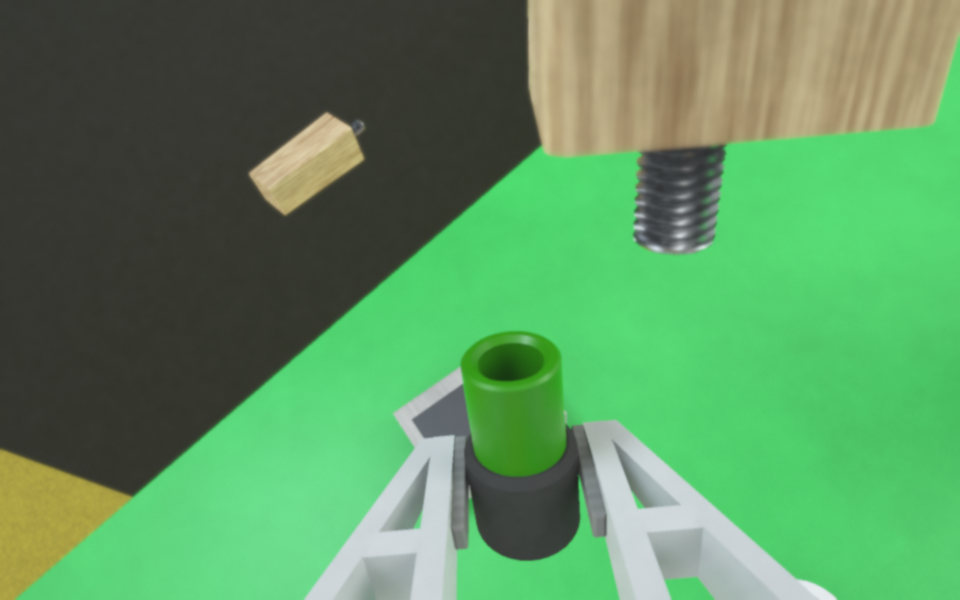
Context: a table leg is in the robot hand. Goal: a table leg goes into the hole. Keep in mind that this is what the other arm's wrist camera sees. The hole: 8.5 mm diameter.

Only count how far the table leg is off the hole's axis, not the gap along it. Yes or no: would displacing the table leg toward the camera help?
No

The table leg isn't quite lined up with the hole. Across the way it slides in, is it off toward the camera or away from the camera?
toward

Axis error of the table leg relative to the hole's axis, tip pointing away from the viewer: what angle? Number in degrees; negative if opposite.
+2

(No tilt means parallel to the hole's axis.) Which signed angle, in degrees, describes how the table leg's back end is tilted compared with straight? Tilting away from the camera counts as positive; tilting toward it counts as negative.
-2°

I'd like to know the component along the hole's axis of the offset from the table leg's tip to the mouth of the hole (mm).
16.4

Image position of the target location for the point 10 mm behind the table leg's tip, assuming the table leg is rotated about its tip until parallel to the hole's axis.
(678, 138)

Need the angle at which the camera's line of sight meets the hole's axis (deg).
55

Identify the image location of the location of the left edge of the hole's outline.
(477, 357)

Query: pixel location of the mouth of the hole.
(510, 356)

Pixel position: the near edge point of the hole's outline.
(506, 377)

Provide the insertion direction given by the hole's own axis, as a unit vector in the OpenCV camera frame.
[0.12, 0.87, 0.48]

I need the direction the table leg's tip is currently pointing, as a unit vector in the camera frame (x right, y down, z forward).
[0.10, 0.85, 0.51]

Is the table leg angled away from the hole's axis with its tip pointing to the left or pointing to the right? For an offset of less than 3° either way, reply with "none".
none

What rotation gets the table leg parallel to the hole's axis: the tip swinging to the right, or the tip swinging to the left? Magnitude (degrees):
1° right

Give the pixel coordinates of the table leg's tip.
(672, 239)

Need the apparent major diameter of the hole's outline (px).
67

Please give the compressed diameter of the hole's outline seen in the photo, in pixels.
39

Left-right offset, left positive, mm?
-18.2 mm

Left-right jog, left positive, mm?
18.2 mm

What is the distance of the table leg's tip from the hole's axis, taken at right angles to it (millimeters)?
18.5
